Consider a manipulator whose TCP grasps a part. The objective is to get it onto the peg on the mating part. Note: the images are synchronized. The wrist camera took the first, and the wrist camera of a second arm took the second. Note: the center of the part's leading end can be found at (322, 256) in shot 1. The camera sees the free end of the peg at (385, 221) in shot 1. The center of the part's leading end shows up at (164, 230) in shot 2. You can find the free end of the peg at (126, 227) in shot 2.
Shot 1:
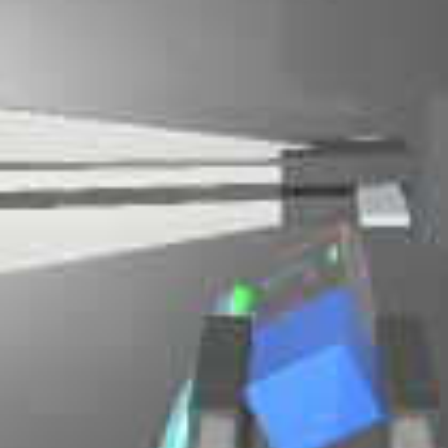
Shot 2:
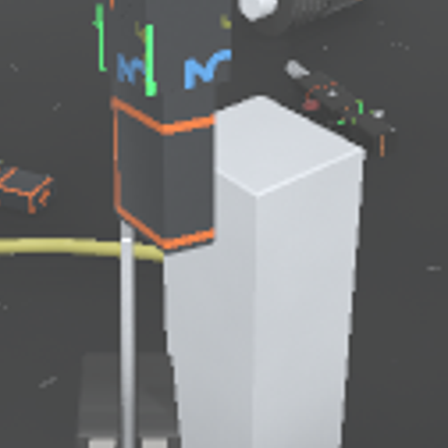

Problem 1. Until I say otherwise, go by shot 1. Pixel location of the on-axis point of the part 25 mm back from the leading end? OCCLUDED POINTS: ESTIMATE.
(319, 297)
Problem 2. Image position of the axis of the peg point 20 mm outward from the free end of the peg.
(392, 253)
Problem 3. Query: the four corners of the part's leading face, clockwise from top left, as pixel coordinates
(276, 255), (349, 219), (368, 257), (296, 292)
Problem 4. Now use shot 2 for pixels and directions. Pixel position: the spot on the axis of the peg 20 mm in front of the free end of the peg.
(125, 96)
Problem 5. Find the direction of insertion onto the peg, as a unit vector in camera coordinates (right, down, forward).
[0.01, 0.93, 0.38]
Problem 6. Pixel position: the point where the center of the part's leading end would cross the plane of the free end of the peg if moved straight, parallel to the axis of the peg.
(163, 259)
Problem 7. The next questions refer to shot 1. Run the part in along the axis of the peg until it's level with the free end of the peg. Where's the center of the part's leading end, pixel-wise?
(322, 249)
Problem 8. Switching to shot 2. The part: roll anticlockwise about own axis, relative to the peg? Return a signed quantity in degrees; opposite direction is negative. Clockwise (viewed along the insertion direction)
+27
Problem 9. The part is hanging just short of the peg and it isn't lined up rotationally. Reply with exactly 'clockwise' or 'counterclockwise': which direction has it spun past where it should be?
counterclockwise
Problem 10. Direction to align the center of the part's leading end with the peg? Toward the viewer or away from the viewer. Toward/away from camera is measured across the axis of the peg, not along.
away
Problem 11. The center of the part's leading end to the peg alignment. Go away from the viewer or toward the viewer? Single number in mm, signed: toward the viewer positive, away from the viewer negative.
-11.3
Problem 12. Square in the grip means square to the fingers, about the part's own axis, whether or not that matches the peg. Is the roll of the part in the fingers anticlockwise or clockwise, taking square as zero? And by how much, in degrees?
27 degrees anticlockwise
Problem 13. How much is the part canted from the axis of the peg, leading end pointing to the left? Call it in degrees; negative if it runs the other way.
-1
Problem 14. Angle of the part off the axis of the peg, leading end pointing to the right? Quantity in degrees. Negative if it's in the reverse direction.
+1
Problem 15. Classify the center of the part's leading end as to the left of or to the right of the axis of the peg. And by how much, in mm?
5.4 mm right
